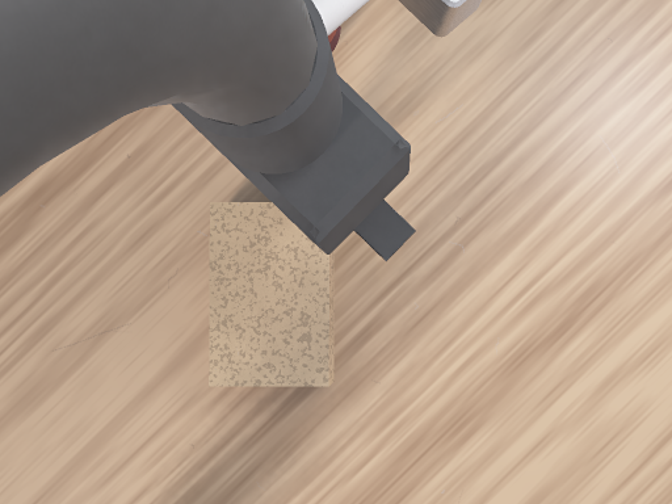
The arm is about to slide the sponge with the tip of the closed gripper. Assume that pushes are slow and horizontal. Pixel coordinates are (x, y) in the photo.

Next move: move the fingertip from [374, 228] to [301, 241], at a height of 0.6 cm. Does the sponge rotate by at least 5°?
Yes.
